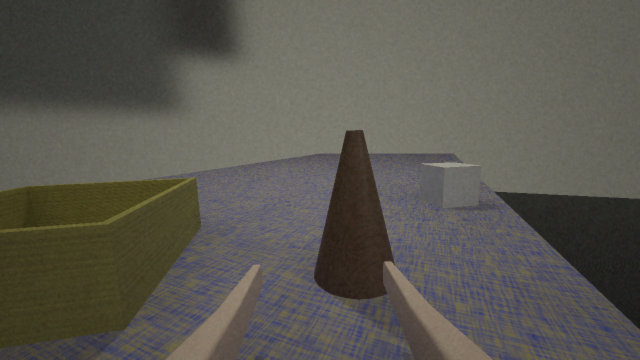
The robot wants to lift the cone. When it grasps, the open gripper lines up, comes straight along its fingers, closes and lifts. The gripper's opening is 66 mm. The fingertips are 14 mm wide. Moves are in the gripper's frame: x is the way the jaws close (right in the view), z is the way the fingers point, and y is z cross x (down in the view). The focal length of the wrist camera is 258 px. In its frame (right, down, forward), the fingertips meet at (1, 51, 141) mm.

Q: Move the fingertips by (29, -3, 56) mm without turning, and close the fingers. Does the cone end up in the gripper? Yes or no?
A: Yes

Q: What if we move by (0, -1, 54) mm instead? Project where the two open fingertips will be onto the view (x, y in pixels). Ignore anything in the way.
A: (277, 236) and (365, 233)

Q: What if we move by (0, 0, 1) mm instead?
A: (262, 274) and (382, 271)

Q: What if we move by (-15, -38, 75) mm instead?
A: (260, 183) and (342, 181)

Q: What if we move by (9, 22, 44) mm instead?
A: (289, 271) and (380, 269)

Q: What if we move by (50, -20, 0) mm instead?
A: (354, 238) and (477, 235)

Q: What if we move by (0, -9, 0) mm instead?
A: (261, 259) and (383, 256)

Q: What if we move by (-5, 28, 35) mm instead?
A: (267, 286) and (362, 283)
